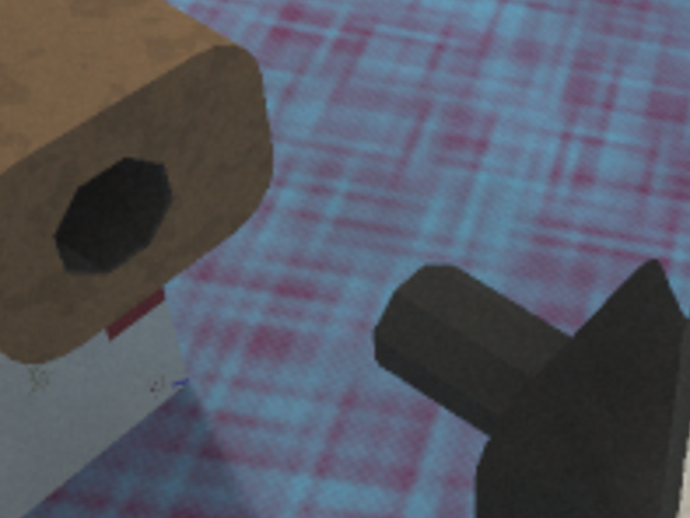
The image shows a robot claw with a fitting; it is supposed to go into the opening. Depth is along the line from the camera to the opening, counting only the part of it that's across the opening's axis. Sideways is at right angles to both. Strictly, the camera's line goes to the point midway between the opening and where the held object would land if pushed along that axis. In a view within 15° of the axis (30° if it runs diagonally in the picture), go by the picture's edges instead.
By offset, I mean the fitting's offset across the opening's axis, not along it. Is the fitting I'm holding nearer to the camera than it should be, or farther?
It's farther than it should be.

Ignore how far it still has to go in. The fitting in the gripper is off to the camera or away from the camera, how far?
Away from the camera, 4.2 mm.
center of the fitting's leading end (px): (412, 311)
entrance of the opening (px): (116, 217)
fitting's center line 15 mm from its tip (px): (550, 398)
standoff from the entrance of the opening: 26.5 mm
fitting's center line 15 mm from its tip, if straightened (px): (550, 398)
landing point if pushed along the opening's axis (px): (190, 171)
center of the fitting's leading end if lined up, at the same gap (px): (345, 368)
